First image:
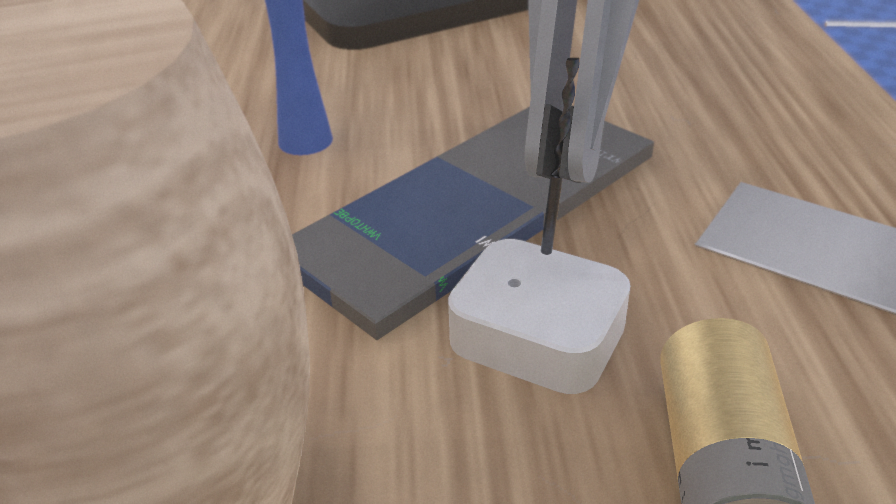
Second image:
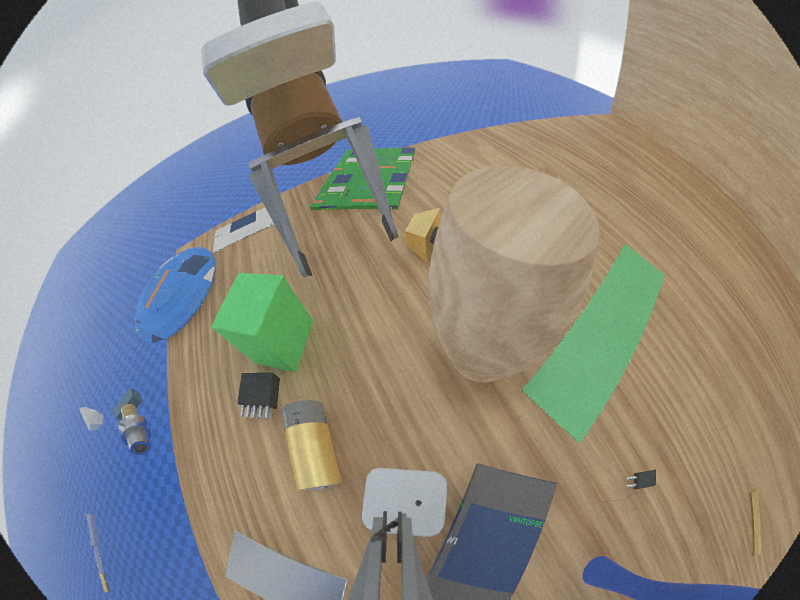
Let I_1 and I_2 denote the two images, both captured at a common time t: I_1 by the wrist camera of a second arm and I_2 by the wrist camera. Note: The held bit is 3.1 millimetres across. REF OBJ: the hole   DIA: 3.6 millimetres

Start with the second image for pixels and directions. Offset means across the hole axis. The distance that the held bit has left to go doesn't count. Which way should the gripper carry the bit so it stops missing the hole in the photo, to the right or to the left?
It should carry it to the right.
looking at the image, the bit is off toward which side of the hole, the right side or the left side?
the left side
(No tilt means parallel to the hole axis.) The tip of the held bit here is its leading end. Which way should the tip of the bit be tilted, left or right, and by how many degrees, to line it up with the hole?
Left, 4 degrees
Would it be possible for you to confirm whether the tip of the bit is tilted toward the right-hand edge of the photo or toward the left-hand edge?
It is tilted toward the right-hand edge.
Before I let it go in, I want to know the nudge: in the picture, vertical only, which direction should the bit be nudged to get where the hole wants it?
Up
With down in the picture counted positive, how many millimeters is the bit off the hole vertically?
6 mm
